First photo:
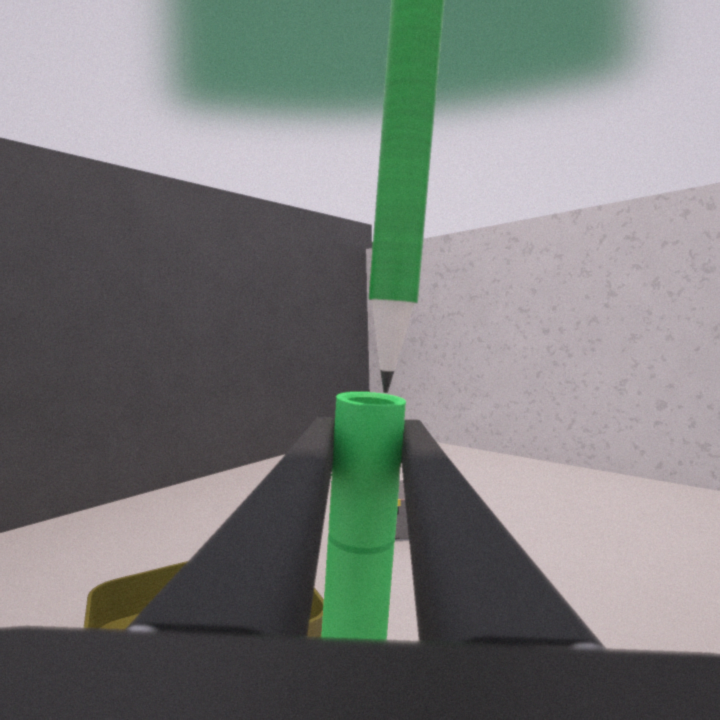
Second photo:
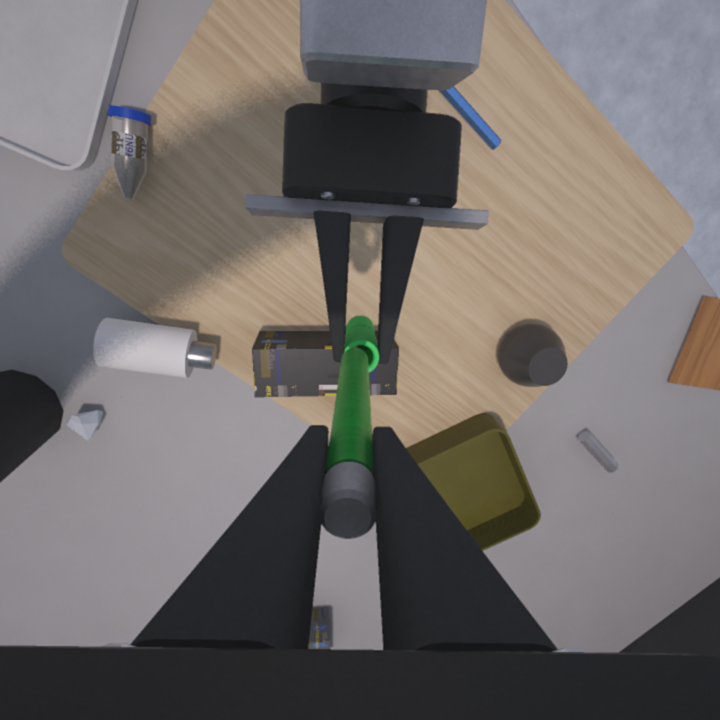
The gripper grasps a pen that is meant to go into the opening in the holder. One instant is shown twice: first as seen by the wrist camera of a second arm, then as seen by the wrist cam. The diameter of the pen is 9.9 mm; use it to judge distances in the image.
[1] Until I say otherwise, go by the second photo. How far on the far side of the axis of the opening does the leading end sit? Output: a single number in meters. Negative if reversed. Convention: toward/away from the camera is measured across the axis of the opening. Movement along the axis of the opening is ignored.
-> -0.0047
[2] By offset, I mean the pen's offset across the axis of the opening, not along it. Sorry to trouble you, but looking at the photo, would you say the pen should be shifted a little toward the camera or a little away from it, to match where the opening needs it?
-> away
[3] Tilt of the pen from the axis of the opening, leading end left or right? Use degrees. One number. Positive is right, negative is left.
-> 0
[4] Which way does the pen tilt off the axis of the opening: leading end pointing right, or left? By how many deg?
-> 0°
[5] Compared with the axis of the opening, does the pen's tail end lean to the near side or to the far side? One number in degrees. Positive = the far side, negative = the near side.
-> 0
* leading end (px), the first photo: [385, 392]
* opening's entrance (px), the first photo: [371, 398]
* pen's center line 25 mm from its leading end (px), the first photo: [395, 267]
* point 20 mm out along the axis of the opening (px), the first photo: [378, 303]
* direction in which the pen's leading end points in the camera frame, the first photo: [-0.08, 0.99, 0.10]
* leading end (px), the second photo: [355, 347]
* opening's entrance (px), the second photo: [361, 357]
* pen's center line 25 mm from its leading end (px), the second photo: [354, 365]
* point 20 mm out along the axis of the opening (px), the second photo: [361, 372]
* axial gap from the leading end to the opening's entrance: 0.0023 m
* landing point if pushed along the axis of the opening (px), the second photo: [355, 346]
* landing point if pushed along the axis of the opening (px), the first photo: [384, 403]
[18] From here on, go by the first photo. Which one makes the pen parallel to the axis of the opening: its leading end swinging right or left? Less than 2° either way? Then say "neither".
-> neither
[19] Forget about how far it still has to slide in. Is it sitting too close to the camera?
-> Yes
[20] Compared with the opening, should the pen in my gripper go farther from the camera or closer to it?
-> It should go farther from the camera.
